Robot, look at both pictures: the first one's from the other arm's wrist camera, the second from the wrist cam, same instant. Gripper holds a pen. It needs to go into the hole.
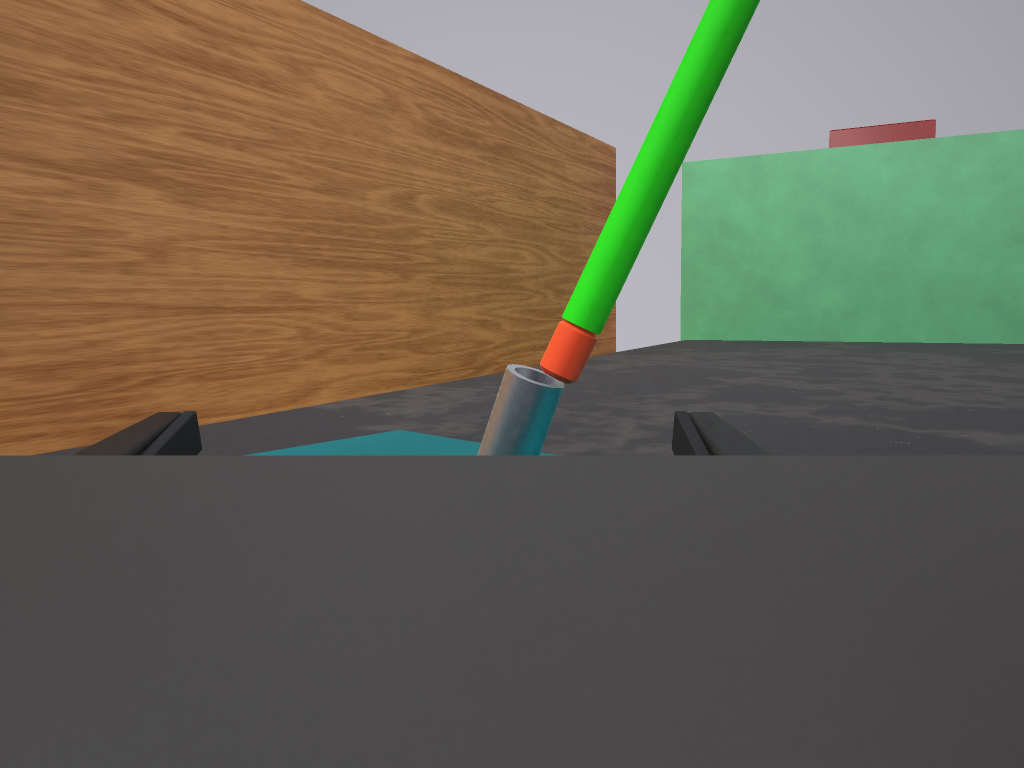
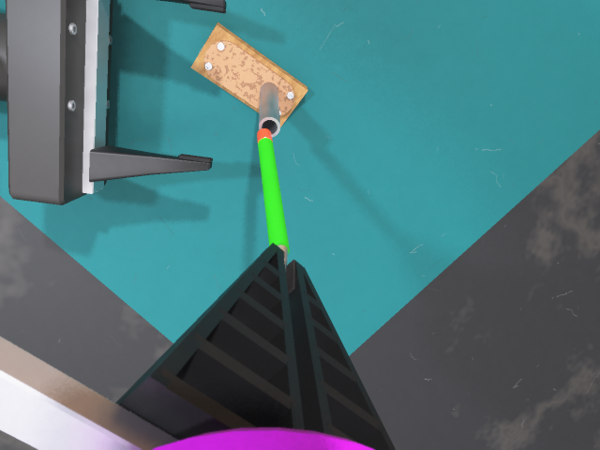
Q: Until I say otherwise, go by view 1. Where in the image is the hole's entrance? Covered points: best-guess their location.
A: (535, 375)

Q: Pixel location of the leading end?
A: (556, 377)

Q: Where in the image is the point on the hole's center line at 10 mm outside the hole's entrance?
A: (552, 326)

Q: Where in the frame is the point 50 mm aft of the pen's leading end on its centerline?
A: (678, 119)

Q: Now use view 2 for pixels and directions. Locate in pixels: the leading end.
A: (264, 134)

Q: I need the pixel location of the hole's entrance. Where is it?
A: (269, 127)

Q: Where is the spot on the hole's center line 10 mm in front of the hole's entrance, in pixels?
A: (269, 134)

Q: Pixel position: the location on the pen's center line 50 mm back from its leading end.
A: (271, 190)

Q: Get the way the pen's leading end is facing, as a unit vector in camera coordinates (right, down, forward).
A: [-0.12, -0.65, 0.75]

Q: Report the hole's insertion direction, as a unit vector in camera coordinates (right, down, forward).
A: [-0.06, -0.55, 0.83]

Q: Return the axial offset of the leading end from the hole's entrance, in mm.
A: 1.5 mm

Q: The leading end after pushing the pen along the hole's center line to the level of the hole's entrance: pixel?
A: (264, 132)

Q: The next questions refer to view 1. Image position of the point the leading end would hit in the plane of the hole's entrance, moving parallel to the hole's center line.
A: (553, 384)

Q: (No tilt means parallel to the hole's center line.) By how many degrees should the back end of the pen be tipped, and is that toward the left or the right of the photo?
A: 6°, toward the left.

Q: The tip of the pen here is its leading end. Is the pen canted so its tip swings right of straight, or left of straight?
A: Left

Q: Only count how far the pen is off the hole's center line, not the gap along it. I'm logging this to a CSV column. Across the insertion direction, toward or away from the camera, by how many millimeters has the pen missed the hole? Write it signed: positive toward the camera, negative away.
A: 2.0

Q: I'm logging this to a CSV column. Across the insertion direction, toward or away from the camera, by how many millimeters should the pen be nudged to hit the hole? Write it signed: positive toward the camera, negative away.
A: -2.0

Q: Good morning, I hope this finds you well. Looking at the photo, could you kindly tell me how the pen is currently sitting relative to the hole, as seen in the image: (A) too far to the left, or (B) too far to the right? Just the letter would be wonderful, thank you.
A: B

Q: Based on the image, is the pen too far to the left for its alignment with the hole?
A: No

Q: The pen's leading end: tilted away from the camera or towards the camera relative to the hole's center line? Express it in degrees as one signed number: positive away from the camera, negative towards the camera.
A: -6

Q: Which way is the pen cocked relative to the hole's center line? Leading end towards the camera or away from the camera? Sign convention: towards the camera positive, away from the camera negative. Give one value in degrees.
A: 6

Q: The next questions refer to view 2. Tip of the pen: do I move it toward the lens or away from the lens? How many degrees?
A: Away from the lens, 7°

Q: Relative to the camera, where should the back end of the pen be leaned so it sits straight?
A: Toward the camera
